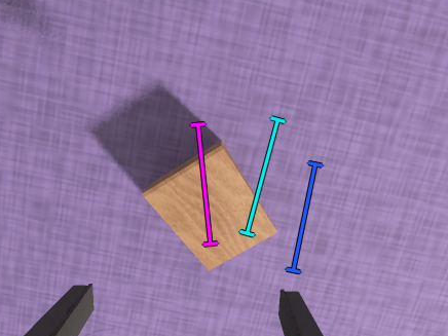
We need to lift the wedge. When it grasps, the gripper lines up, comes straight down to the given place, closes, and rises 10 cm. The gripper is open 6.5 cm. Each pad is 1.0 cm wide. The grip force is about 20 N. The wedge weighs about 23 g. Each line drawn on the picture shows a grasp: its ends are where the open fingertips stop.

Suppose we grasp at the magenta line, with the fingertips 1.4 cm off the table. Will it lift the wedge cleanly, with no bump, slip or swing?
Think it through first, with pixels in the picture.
Open fingertips: (198, 124) and (210, 243)
Way in: clear.
The fingers overlap it by 0.9 cm from their tips.
They meet a corner or a slope.
That's too steep for friction to hold.
Answer: No
